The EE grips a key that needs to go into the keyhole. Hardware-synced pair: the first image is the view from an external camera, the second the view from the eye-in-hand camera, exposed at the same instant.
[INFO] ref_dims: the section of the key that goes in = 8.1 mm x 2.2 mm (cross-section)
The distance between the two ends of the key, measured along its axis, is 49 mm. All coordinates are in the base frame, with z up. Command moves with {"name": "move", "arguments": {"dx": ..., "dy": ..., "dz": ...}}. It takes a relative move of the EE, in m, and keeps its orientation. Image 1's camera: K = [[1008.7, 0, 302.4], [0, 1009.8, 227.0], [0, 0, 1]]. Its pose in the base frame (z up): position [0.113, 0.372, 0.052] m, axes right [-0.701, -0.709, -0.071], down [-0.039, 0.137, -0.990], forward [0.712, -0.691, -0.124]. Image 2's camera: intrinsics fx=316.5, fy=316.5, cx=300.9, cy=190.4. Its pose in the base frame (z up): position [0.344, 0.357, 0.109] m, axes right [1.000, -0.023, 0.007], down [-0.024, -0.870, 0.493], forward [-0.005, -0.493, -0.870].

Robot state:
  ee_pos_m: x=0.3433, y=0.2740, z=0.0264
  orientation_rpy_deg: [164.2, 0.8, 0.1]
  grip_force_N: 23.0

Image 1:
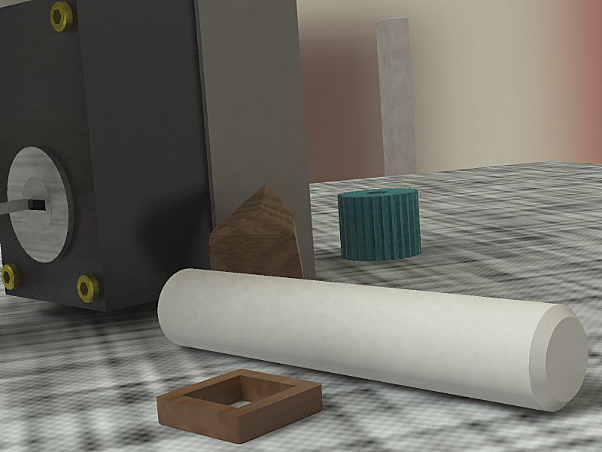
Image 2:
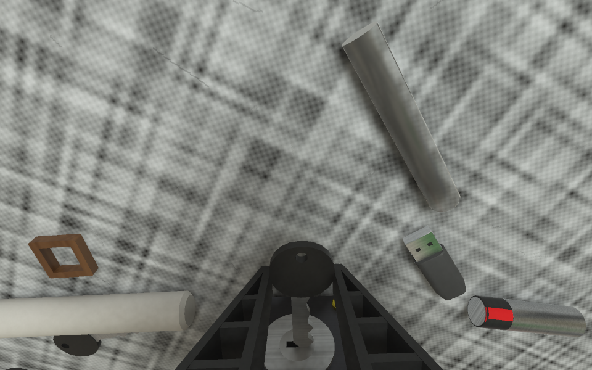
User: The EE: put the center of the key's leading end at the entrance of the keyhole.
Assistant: {"name": "move", "arguments": {"dx": -0.0026, "dy": -0.0002, "dz": -0.0005}}
